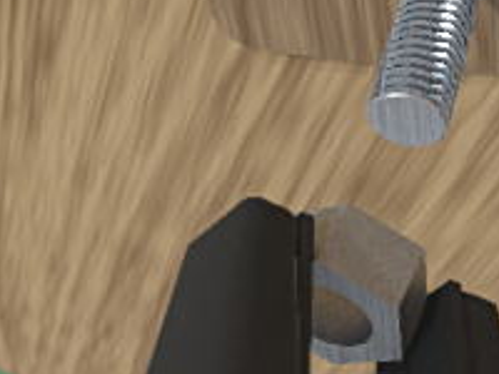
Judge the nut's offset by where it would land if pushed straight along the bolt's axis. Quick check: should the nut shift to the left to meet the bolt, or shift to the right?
It should shift to the right.

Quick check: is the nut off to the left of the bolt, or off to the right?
It's off to the left.

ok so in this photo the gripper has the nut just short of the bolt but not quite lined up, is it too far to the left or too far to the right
too far to the left

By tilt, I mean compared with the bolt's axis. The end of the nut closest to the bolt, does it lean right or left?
It leans right.

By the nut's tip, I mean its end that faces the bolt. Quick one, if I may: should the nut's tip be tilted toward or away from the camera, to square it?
Toward

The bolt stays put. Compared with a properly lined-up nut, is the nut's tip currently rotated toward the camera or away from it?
The tip is rotated 5° away from the camera.

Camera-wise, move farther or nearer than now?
Nearer
